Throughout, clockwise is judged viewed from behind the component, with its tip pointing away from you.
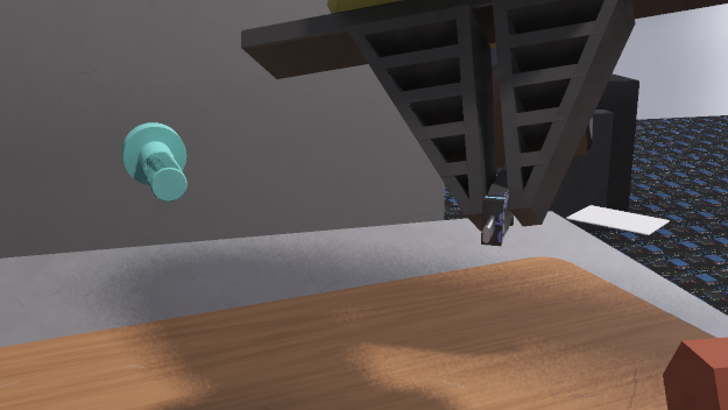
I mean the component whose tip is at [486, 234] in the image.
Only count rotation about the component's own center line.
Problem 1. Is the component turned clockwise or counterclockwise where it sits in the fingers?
Counterclockwise

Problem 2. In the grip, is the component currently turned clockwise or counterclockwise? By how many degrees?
Counterclockwise, 11.9°
